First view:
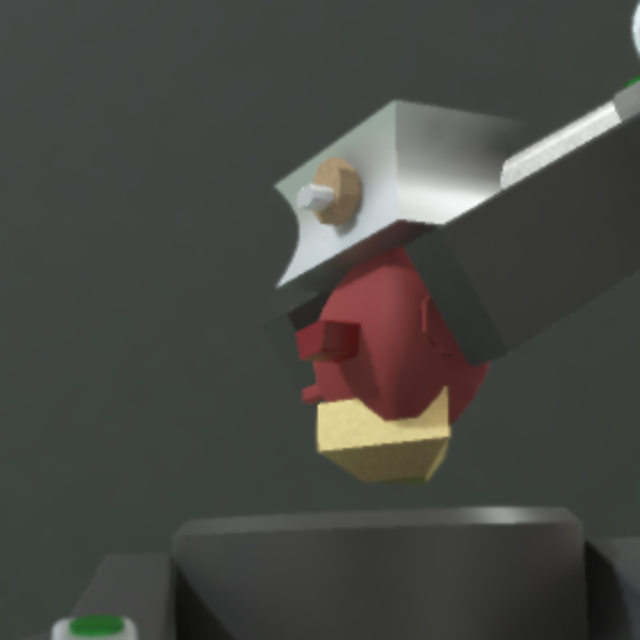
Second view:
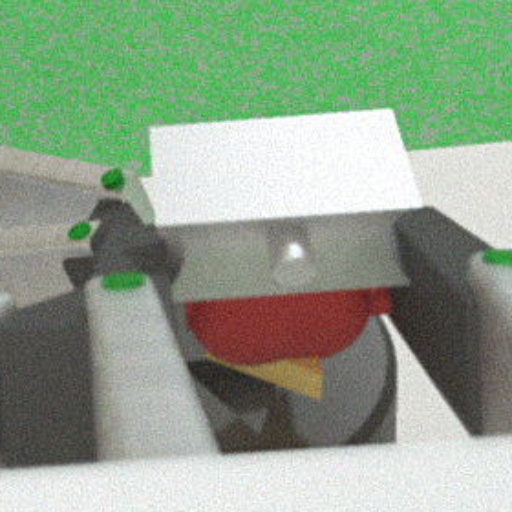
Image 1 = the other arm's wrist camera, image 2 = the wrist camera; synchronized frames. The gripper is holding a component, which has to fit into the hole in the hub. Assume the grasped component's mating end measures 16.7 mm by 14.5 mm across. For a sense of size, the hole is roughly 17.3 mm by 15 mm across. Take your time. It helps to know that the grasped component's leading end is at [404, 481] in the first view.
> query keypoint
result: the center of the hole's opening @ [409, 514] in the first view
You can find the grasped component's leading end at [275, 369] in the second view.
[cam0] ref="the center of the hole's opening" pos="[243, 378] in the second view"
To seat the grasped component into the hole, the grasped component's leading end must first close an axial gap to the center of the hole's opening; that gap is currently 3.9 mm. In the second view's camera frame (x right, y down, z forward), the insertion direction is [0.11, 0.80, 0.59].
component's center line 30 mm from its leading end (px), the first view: [396, 225]
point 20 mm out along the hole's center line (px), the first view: [401, 333]
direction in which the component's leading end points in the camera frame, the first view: [0.01, 0.98, -0.18]
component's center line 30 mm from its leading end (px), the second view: [278, 216]
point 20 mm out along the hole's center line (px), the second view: [232, 279]
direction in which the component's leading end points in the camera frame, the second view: [0.05, 0.78, 0.63]
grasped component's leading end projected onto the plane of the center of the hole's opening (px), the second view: [277, 387]
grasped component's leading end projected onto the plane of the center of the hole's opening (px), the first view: [406, 515]

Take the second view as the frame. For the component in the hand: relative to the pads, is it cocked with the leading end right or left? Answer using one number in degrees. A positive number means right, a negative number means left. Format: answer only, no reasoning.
1

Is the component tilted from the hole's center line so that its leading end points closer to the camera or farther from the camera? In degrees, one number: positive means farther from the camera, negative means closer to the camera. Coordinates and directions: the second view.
3

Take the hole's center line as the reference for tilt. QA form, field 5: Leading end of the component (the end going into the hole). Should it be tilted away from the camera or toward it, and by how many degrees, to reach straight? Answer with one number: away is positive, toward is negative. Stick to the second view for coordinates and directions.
-3°

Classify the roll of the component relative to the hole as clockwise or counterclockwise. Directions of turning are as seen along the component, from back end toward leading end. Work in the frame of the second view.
counterclockwise

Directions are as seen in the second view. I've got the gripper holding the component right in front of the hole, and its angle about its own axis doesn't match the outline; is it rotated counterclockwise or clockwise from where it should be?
It's rotated 23° counterclockwise from where it should be.

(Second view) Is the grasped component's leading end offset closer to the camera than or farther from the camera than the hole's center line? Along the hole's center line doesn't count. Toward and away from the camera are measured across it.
closer

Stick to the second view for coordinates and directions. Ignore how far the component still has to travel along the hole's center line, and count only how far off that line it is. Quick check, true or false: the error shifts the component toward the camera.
True

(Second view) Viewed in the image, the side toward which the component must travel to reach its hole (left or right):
Left

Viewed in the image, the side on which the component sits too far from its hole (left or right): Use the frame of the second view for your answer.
Right

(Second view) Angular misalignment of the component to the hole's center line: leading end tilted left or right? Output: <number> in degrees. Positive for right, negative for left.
-4

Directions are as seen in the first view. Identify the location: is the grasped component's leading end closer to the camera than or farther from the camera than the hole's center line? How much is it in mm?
farther, 5.1 mm

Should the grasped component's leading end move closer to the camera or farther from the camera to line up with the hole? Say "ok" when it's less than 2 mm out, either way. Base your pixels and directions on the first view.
closer

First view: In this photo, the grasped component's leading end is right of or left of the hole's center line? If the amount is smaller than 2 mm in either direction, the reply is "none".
none
